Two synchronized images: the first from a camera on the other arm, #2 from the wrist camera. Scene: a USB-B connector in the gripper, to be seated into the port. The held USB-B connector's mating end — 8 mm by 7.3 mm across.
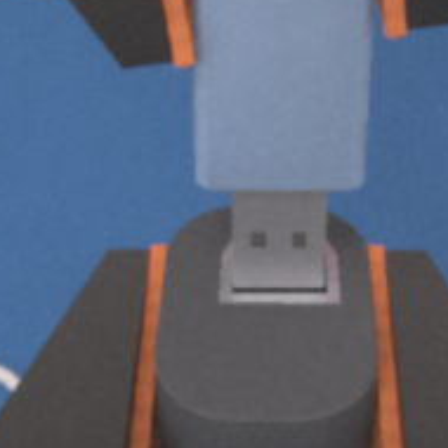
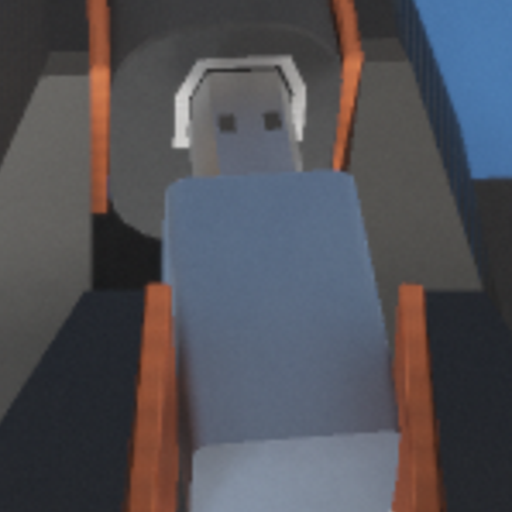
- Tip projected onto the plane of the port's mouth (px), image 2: [239, 100]
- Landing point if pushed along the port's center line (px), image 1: [278, 262]
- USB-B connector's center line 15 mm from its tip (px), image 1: [280, 126]
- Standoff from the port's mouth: 0.2 mm
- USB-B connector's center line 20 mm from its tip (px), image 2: [269, 305]
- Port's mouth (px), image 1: [279, 262]
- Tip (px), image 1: [278, 260]
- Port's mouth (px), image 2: [241, 101]

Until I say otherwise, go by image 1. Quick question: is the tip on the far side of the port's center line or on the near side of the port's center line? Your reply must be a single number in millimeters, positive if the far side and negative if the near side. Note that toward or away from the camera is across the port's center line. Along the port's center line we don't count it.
0.1
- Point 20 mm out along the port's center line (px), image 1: [282, 79]
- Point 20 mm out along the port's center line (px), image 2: [270, 304]
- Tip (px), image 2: [239, 102]
